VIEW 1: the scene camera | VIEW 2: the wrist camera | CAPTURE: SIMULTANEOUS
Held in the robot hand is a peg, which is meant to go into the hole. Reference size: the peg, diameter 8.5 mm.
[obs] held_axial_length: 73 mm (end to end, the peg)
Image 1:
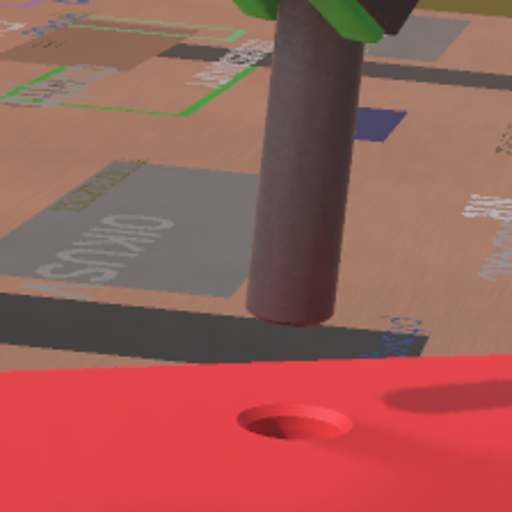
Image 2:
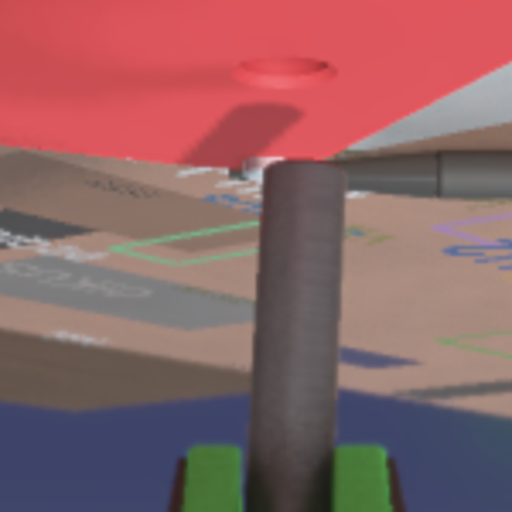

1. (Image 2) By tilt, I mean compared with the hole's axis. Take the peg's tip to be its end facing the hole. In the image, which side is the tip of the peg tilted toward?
Right

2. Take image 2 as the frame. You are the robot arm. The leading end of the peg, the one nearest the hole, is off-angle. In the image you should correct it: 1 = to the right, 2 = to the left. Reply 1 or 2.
2

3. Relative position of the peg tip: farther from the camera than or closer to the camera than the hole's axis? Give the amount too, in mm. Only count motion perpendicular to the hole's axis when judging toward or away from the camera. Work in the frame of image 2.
0 mm

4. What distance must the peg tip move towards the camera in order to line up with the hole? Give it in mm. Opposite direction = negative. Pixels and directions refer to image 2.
0
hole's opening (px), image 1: [294, 421]
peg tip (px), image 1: [289, 313]
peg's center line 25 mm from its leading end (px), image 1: [318, 56]
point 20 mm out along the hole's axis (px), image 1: [310, 215]
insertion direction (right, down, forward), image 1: [-0.09, 0.99, 0.11]
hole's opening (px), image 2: [284, 72]
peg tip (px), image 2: [304, 168]
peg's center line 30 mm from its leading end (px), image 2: [289, 471]
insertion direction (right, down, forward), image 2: [0.00, -0.96, 0.29]
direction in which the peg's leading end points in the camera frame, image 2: [0.05, -0.95, 0.29]
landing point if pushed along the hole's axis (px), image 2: [304, 73]
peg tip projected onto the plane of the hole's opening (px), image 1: [281, 415]

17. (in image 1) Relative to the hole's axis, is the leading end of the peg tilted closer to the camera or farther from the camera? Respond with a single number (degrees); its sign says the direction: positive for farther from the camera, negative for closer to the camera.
2

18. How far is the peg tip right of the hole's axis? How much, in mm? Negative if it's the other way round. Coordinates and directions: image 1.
-1

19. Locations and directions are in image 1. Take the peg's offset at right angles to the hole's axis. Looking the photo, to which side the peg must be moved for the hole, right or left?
Right
